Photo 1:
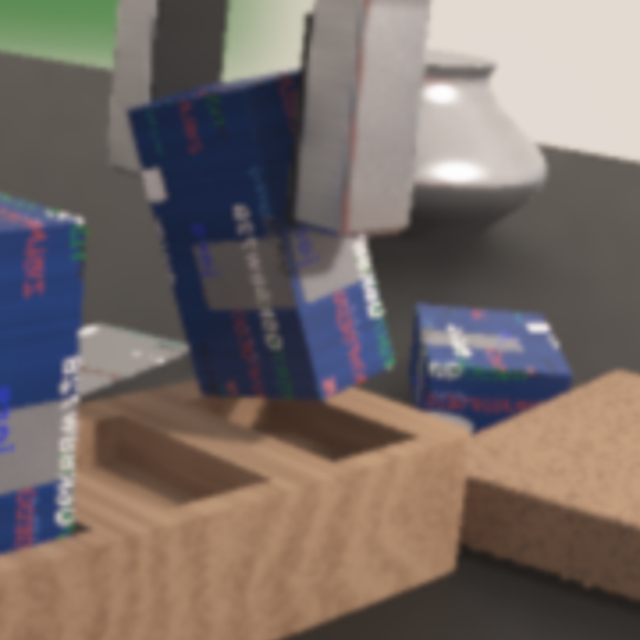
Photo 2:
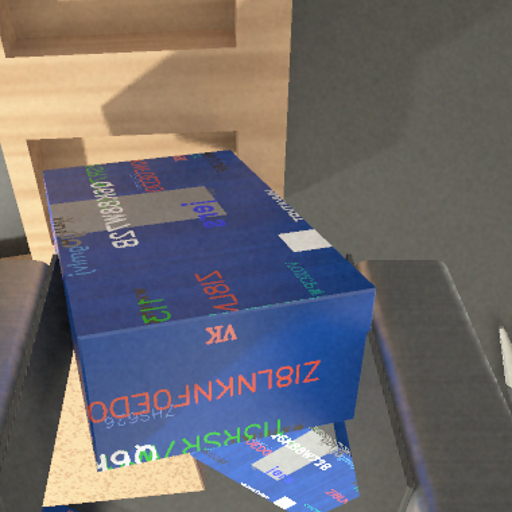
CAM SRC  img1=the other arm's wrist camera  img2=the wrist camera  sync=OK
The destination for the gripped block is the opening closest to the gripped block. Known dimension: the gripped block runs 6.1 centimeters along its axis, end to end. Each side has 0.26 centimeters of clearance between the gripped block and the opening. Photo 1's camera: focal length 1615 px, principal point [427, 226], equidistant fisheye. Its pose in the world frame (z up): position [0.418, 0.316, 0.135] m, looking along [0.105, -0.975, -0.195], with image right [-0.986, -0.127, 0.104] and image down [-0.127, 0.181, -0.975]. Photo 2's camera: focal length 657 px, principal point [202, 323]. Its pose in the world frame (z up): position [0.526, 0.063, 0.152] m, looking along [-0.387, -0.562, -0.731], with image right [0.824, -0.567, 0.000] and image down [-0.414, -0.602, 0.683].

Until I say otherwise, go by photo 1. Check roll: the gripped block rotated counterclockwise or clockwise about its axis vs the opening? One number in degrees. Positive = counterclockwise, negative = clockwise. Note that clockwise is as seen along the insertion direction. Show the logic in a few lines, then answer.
Across its leading end, its midline runs from [259, 399] to [331, 364]
Matched to the opening, that would run from [260, 399] to [329, 364]
So it's rolled about 3° clockwise
Final answer: -3

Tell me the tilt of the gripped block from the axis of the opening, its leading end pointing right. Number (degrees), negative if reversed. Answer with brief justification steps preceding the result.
Leading end at [296, 381]
50 mm back along its center line: [234, 141]
If it were straight, that would be at [318, 136]
The difference has a component of 83.4 px left
At about 5.1 px/mm, that's 83.4 / 5.1 = 16.4 mm
Its tail end leans asin(16.4 / 50) = 19° that way, so its leading end points right
Final answer: 19

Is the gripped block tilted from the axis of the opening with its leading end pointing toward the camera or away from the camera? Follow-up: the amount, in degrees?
3 degrees toward

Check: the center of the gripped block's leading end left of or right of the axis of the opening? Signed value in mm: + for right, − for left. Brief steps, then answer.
Leading end at [296, 381], opening at [300, 419]
Gap along the axis ≈ 7.8 mm
Pushed straight in, it lands at [292, 418]
Its miss has a component of 7.7 px left
Scale that way ≈ 4.93 px/mm
Offset = 7.7 / 4.93 = 1.6 mm
Final answer: -1.6
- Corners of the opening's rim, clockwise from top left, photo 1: [183, 401], [271, 382], [420, 437], [333, 462]
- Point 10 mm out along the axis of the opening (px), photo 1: [304, 372]
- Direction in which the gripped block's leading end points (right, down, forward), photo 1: [0.23, 0.96, 0.16]
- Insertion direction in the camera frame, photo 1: [-0.10, 0.98, 0.19]
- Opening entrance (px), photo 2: [138, 192]
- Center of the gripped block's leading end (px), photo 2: [142, 209]
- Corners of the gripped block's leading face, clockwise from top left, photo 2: [42, 169], [229, 149], [230, 243], [58, 268]
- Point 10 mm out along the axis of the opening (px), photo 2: [134, 218]
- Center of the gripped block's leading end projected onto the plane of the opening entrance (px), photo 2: [145, 188]

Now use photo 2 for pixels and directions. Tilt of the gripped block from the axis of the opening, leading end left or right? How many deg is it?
13 degrees left

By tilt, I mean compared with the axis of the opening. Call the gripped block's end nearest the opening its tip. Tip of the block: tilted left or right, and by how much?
Left by 13°

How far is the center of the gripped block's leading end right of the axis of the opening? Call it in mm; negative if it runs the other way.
1.3

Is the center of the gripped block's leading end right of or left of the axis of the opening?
Right
